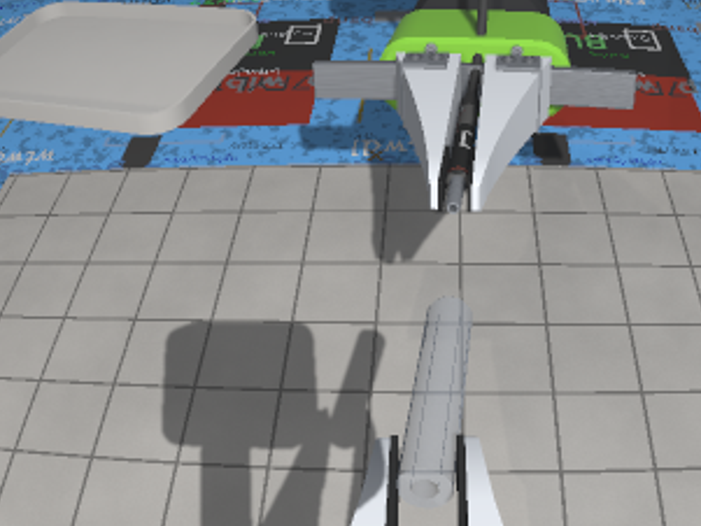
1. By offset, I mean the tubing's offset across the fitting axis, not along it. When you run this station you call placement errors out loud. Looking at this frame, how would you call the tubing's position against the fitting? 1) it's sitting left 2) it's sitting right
2
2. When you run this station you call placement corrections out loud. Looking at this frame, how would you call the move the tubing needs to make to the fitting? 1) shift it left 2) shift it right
1
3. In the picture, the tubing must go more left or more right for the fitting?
More left
